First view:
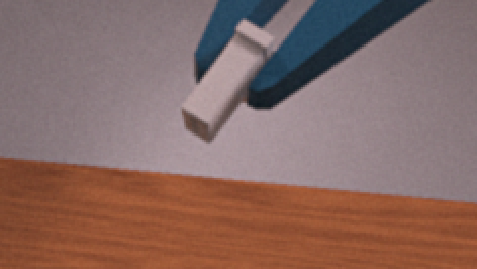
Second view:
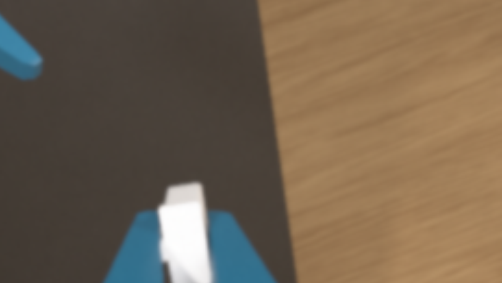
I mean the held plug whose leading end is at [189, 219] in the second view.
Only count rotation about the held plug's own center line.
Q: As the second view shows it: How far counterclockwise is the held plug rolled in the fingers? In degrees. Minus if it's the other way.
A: 10
